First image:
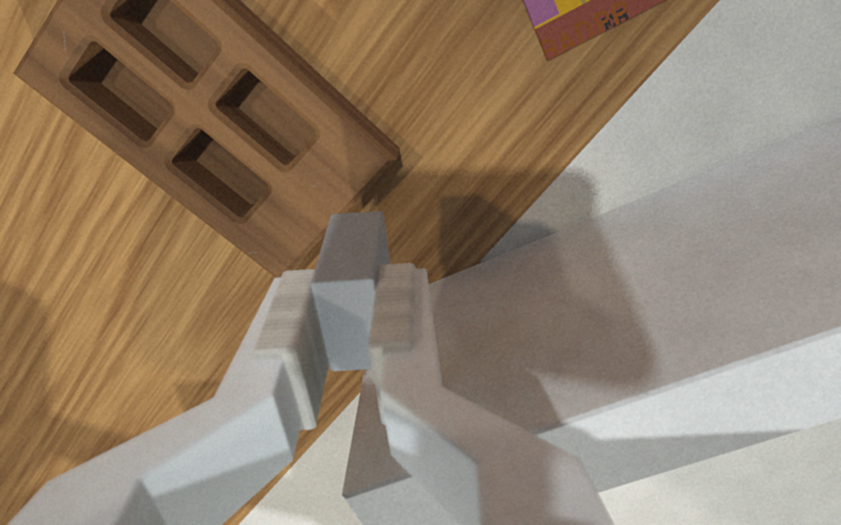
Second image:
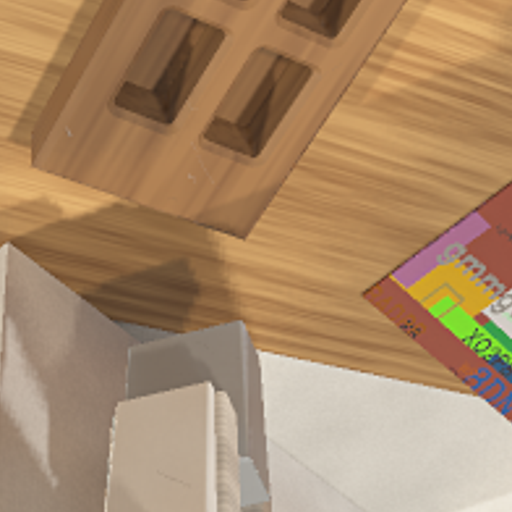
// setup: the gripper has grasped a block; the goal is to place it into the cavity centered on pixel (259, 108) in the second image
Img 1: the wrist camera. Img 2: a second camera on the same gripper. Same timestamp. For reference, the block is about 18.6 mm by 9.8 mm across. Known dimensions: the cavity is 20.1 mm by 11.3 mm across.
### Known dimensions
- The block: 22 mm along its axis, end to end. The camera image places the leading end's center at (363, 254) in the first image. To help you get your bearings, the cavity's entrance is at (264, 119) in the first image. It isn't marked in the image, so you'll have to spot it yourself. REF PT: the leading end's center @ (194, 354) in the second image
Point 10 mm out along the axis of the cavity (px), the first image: (251, 129)
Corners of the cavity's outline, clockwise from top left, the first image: (242, 66), (316, 132), (285, 169), (211, 106)
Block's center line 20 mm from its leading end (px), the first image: (352, 320)
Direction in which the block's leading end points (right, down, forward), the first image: [0.01, -0.55, 0.84]
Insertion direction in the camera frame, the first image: [0.02, -0.42, 0.91]
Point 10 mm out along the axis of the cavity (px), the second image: (272, 143)
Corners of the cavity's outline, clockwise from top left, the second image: (261, 49), (317, 73), (257, 163), (202, 142)
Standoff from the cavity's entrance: 24.4 mm
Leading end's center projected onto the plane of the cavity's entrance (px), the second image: (175, 244)
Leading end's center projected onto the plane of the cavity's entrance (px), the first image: (374, 211)

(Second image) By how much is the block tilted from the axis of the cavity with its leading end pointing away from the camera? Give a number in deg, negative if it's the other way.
-1

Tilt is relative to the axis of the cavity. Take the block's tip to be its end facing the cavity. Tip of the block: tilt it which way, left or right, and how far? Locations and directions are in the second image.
8° to the left

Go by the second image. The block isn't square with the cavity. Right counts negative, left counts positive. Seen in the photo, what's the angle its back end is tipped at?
8°

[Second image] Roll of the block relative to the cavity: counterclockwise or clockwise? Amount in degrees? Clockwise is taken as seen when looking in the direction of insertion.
Clockwise, 42°

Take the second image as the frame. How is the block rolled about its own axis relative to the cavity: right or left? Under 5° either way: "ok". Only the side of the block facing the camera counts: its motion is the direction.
Right

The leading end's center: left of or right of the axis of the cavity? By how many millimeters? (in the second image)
Left, 20.1 mm

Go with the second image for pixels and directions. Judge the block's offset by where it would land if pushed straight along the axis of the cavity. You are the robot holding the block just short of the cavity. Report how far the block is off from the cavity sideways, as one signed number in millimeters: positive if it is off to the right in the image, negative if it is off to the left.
-20.1 mm

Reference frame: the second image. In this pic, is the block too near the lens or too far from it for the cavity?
Too far

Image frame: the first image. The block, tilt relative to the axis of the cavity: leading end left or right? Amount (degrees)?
0°

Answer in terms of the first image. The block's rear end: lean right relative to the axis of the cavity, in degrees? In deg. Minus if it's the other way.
0
